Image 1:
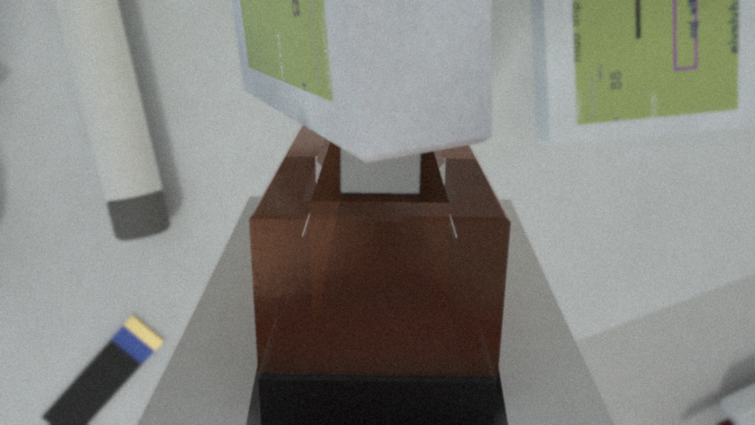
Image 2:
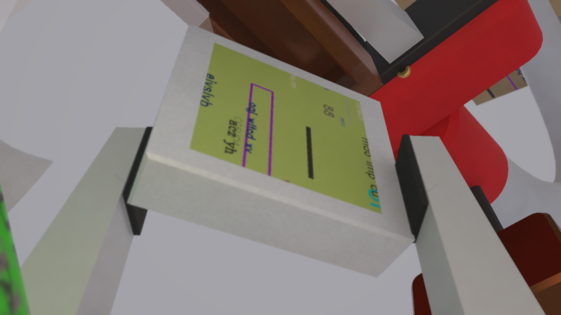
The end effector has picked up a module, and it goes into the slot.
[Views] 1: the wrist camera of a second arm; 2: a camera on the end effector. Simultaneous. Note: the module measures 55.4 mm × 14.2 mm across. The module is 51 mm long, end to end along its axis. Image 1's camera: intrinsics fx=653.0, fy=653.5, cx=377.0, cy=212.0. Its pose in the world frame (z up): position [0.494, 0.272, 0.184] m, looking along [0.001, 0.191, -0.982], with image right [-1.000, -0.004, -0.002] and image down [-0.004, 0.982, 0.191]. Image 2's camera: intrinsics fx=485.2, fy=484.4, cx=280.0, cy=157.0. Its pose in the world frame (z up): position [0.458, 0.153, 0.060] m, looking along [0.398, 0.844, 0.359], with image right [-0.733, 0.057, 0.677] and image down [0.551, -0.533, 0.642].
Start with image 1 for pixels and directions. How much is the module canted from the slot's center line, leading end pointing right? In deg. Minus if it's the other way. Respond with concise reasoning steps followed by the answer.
Leading end at [337, 112]
10 mm back along its center line: [330, 35]
If it were straight, that would be at [336, 35]
The difference has a component of 5.9 px left
At about 7.71 px/mm, that's 5.9 / 7.71 = 0.8 mm
Its tail end leans asin(0.8 / 10) = 5° that way, so its leading end points right
So: 5
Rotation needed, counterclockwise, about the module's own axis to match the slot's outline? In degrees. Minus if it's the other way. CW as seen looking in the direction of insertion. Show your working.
Across its leading end, its midline runs from [291, 118] to [380, 106]
Matched to the slot, that would run from [290, 115] to [384, 109]
So it's rolled about 23° counterclockwise
So: -23
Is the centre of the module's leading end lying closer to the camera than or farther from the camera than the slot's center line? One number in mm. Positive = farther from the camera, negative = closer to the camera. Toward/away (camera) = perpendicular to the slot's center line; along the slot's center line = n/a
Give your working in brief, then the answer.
Image 1: leading end at [337, 112], slot at [380, 141]
Image 2: leading end at [279, 84], slot at [269, 36]
Let g be the gap along the axis, d the offset away from image 1's camera, and s the offset to the right in image 1
s ≈ -6.2 mm
In image 1 it looks 3.8 mm out along the axis: 0.97 g + 0.23 d + 0.01 s = 3.8
In image 2 it looks 12.9 mm out along the axis: 0.41 g - 0.69 d - 0.6 s = 12.9
Solving: g = 6.3 mm, d = -9.6 mm
So: -9.6
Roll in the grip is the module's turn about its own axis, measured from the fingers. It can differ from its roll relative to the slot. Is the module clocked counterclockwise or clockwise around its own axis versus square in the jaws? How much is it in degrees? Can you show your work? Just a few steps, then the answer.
Across its leading end, its midline runs from [291, 118] to [380, 106]
Square in the fingers, that would run from [300, 121] to [370, 104]
So it's rolled about 23° clockwise
So: 23° clockwise
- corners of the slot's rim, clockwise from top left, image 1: [340, 106], [421, 107], [451, 200], [309, 199]
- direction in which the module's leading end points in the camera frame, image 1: [0.07, 0.94, 0.33]
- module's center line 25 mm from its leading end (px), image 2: [277, 142]
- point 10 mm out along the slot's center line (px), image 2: [270, 52]
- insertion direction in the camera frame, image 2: [-0.05, -0.62, 0.79]
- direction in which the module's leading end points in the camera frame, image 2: [0.01, -0.66, 0.75]
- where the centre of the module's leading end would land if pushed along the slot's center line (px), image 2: [278, 73]
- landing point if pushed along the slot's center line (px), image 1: [337, 156]
